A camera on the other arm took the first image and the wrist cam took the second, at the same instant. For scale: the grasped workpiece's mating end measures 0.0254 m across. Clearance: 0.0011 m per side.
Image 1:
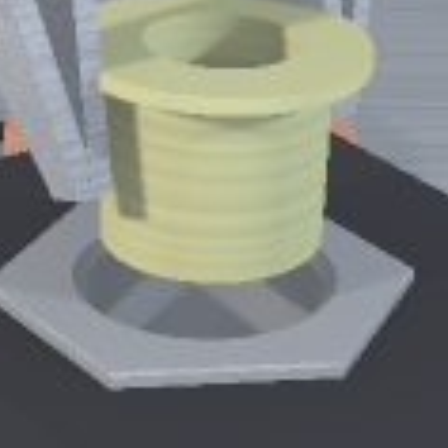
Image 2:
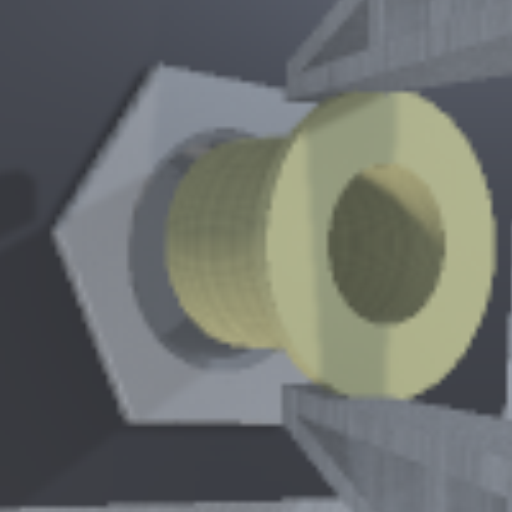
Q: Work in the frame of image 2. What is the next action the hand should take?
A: Move the grasped workpiece 1.0 mm toward the bottom of the picture. Then guide it straight in.
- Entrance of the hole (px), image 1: [206, 273]
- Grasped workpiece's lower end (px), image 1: [211, 231]
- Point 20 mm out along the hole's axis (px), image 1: [215, 117]
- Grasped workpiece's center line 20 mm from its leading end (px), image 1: [220, 73]
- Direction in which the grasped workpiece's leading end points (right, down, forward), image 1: [-0.12, 0.93, 0.35]
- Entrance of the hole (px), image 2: [228, 249]
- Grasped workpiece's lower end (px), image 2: [249, 242]
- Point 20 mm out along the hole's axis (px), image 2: [337, 252]
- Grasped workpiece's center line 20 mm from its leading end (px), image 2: [362, 243]
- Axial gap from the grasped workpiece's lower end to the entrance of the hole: 4.9 mm
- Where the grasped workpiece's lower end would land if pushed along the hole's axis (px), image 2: [225, 241]
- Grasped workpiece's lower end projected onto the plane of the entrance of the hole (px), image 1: [209, 269]
